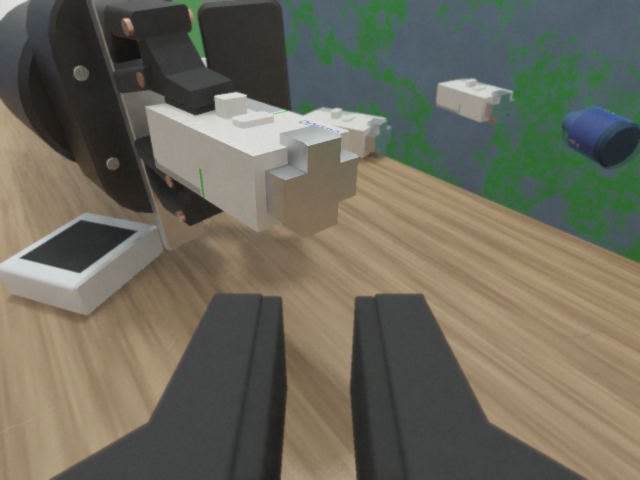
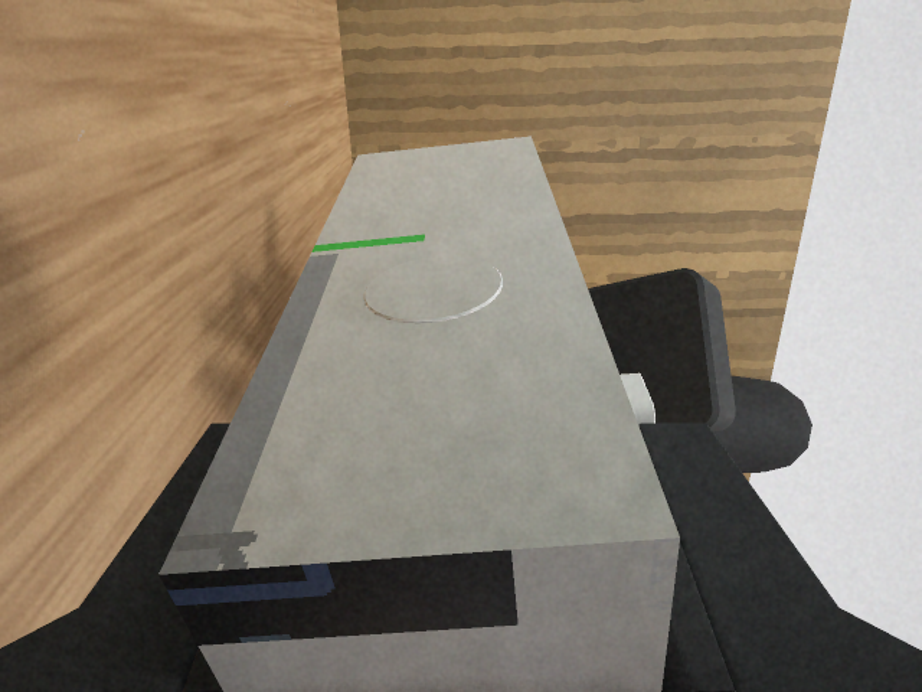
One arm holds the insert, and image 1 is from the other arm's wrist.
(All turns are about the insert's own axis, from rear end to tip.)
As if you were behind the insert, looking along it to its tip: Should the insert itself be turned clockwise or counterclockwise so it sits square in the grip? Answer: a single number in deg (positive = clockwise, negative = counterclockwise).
6

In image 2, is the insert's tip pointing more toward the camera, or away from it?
Away

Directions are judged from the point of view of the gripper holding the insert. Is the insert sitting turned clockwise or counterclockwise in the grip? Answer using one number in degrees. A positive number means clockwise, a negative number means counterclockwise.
-6
